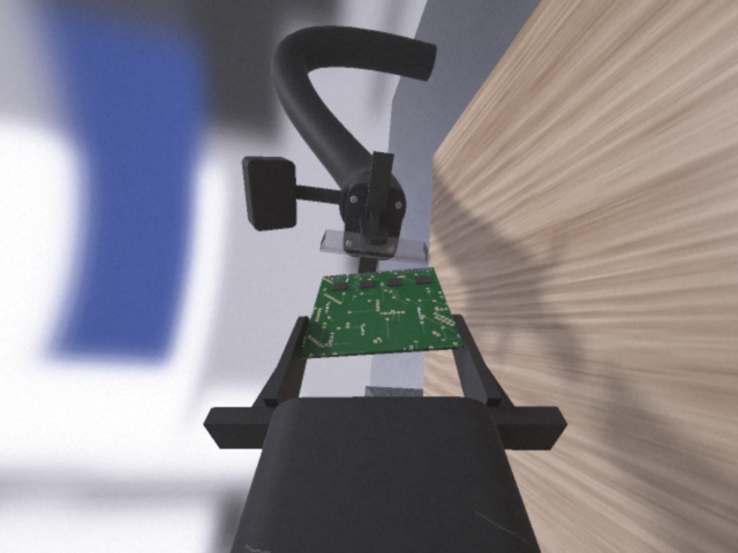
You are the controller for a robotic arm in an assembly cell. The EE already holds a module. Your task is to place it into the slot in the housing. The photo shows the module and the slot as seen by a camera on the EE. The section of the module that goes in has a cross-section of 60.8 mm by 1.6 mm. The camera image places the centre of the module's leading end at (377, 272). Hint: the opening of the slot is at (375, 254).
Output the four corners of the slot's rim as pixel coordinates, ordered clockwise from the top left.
(324, 246), (426, 259), (425, 262), (323, 250)
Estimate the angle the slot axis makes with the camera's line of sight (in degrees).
26 degrees
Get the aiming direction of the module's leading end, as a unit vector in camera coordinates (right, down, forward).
[0.01, -0.52, 0.86]
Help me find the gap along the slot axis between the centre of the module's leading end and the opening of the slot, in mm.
14 mm
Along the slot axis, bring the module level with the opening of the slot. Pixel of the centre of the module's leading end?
(377, 261)
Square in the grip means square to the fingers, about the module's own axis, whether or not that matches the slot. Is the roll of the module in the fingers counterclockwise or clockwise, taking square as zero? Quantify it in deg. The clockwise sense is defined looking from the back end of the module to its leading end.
counterclockwise, 4 degrees
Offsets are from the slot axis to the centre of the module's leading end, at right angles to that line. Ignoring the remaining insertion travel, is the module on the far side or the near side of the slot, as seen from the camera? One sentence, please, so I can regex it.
It is on the far side.
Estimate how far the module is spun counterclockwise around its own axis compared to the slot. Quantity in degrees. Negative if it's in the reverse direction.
+13
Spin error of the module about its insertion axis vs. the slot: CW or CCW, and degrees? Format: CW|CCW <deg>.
CCW 13
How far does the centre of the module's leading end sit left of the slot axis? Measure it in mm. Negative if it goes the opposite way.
-1
